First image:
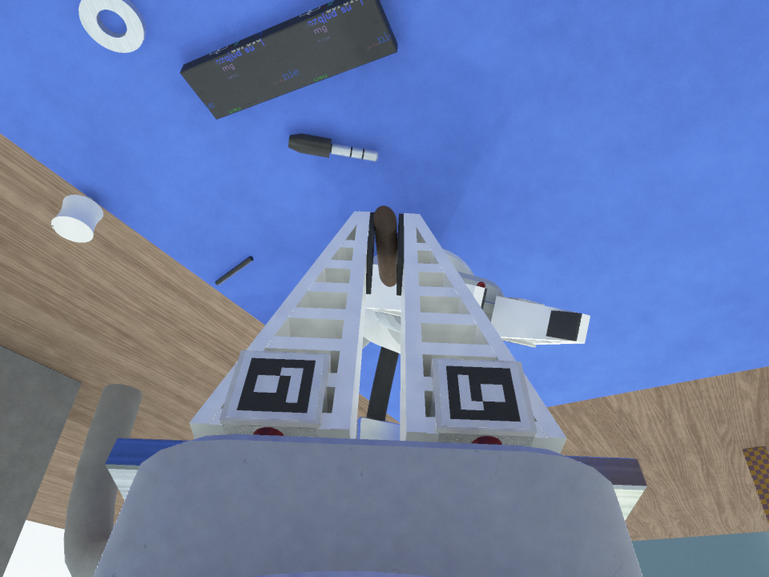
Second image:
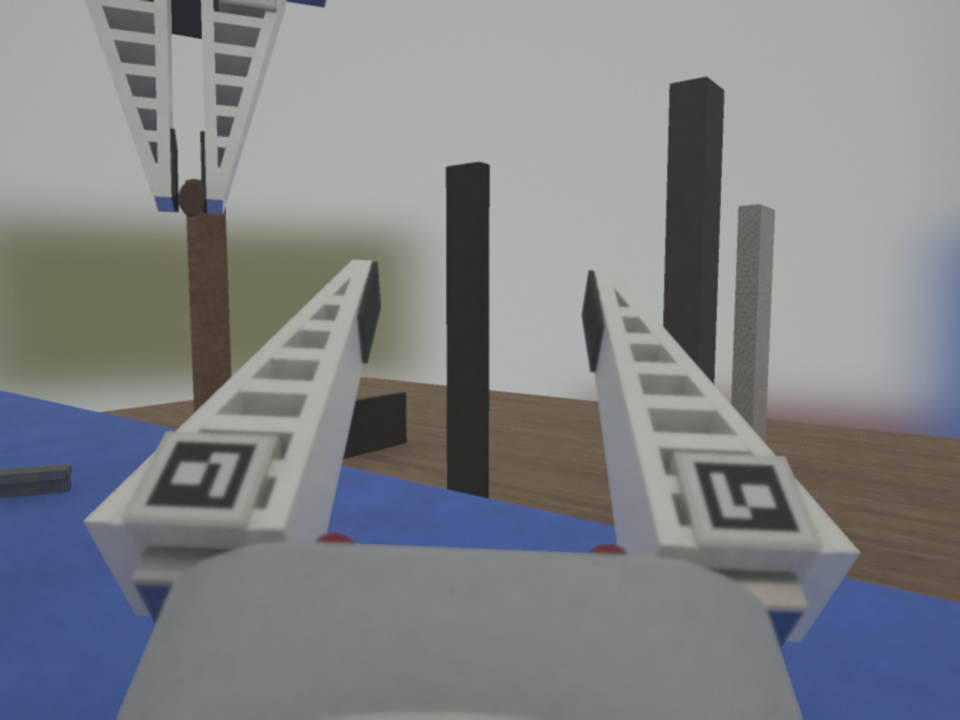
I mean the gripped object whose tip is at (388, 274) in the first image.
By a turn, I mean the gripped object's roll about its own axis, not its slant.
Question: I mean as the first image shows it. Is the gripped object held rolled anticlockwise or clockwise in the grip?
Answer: Anticlockwise
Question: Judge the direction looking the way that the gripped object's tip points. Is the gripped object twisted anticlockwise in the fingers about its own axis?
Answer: Yes
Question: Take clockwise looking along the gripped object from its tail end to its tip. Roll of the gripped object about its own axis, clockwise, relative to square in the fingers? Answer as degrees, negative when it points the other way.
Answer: -11
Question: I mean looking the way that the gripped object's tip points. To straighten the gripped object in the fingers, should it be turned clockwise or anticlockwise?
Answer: Clockwise
